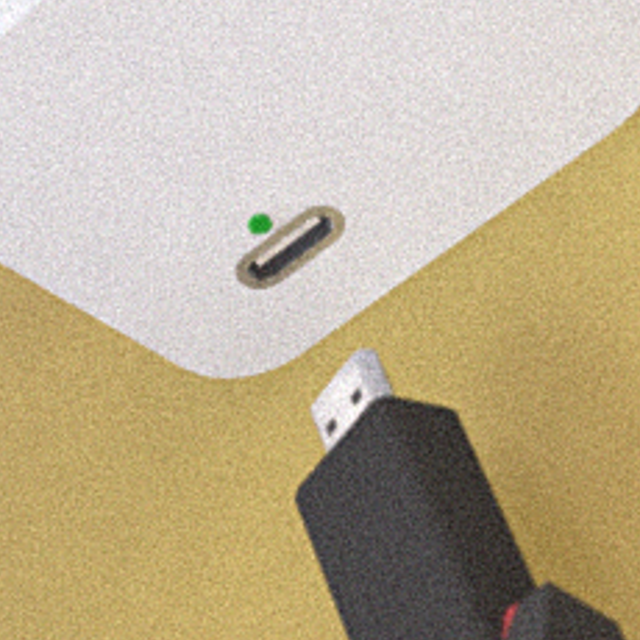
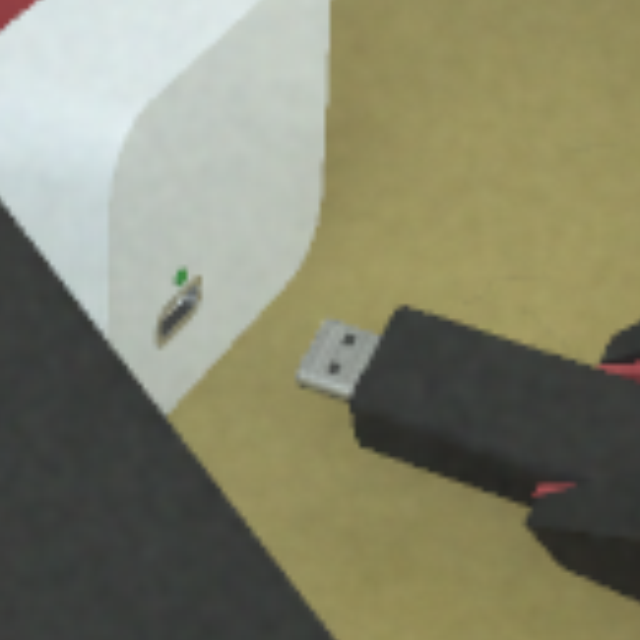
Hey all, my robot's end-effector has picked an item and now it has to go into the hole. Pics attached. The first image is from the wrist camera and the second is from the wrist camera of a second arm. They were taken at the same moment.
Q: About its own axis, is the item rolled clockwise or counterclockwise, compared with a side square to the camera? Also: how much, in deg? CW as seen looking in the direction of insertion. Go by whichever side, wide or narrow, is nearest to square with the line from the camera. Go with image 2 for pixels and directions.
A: Hard to tell from this view: probably between 47.0° clockwise and 19.0° clockwise. A closer look or another angle would help.
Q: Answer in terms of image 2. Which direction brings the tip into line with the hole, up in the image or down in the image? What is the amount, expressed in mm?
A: 0.5 mm down
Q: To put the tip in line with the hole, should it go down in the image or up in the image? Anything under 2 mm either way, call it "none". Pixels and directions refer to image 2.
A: none
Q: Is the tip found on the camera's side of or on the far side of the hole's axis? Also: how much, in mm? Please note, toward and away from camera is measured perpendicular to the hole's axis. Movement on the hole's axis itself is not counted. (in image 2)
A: 0.4 mm to the camera's side
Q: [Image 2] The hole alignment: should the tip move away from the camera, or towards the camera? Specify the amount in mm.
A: 0.4 mm away
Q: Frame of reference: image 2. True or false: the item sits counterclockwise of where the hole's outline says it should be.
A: True.
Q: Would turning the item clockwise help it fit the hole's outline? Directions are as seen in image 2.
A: Yes.
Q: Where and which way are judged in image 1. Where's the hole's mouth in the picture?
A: (290, 248)
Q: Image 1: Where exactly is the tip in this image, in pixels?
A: (342, 381)
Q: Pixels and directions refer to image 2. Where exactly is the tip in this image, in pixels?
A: (312, 351)
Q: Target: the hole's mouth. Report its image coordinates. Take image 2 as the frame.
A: (178, 311)
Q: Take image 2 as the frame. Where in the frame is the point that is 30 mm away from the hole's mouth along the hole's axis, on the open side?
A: (456, 406)
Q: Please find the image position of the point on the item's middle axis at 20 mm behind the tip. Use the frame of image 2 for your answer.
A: (504, 417)
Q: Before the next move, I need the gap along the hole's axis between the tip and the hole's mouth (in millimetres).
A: 14.8
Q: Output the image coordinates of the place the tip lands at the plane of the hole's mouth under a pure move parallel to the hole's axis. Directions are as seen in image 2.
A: (178, 306)
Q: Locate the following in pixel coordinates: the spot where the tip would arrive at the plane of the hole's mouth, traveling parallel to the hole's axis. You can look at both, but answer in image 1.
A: (285, 244)
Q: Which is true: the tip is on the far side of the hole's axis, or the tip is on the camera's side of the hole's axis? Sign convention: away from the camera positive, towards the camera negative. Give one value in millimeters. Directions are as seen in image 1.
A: -0.6
